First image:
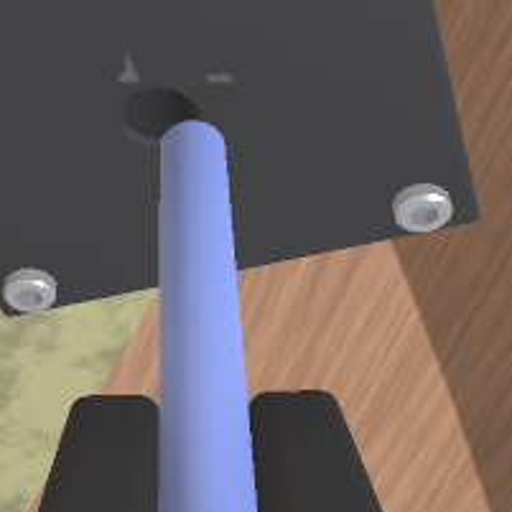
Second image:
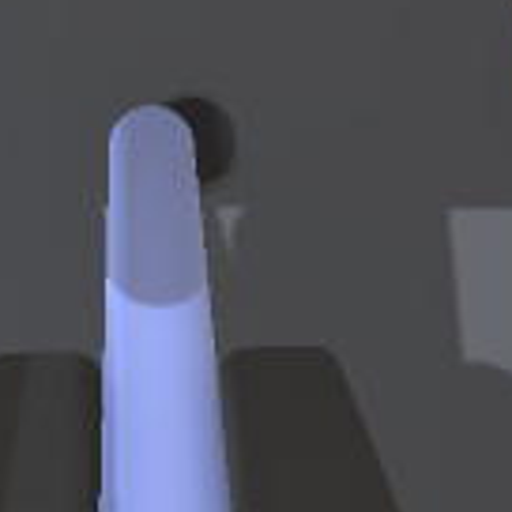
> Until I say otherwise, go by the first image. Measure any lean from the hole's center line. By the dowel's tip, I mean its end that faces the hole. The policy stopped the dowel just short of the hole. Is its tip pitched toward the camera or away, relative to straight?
Its tip is pitched away from the camera.
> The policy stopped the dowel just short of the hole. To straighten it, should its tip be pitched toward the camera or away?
Its tip should be pitched toward the camera.
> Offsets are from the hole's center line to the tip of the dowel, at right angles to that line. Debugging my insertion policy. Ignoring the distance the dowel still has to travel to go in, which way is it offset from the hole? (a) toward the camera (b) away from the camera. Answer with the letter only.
b
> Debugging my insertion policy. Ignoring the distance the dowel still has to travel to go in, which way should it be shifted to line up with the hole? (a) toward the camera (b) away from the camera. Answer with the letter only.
a
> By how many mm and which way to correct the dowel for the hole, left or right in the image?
3.2 mm left
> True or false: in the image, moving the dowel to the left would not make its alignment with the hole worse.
True
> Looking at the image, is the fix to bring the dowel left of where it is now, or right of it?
The fix is to bring it left.
